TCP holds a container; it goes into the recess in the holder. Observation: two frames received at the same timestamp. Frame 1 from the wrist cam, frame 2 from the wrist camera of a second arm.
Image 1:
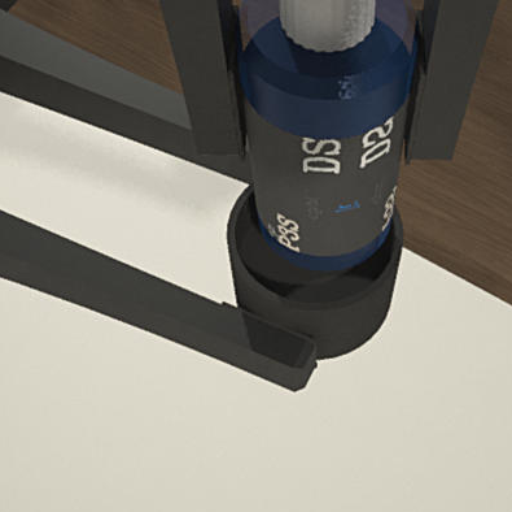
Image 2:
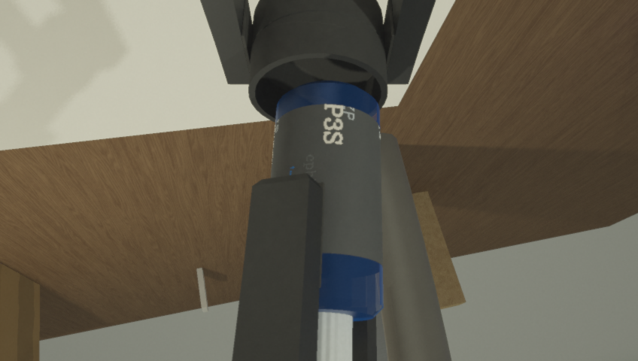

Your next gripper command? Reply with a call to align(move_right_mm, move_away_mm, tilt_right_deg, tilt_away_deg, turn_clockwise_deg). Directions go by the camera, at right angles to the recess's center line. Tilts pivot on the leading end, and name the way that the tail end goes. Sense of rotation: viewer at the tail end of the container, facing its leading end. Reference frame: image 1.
align(-1.8, -2.1, 1, 2, 0)
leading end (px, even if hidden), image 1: [324, 217]
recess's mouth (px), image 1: [315, 231]
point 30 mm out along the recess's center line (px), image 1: [318, 133]
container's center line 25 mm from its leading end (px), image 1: [325, 139]
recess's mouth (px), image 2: [318, 97]
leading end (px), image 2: [328, 105]
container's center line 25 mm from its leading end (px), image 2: [325, 196]
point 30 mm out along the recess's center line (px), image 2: [318, 206]
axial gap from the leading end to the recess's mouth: 2.1 mm
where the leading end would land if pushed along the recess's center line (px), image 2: [328, 99]
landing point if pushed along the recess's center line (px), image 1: [324, 223]
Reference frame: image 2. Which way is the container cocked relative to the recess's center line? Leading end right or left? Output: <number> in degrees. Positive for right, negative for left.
+2
